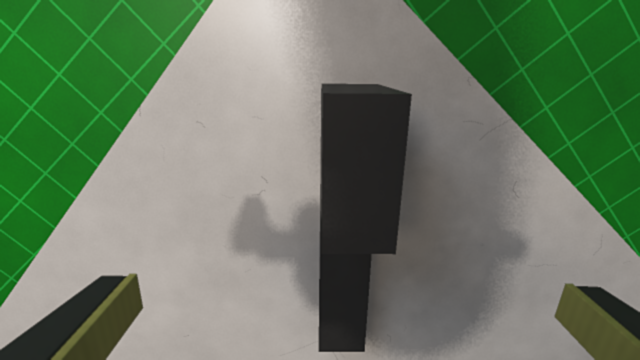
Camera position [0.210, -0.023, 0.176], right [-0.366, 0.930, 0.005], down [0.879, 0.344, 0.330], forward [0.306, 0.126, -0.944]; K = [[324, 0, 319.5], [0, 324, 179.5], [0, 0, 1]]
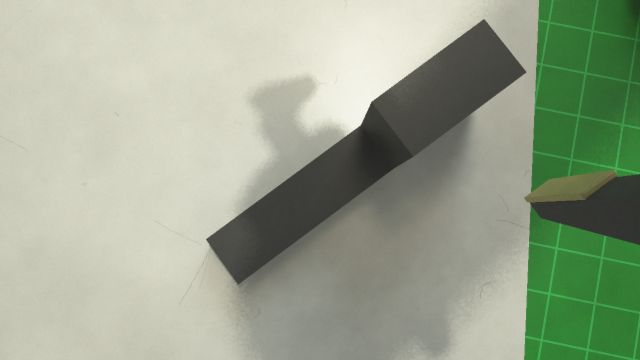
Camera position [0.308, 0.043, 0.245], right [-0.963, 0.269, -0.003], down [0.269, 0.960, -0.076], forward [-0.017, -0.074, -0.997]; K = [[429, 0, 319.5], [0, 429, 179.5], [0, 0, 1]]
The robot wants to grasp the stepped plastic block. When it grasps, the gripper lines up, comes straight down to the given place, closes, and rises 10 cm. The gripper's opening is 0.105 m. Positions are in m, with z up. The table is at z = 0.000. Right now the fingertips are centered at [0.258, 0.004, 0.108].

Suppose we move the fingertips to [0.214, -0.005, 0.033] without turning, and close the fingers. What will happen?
It's held firmly, and lifts cleanly.
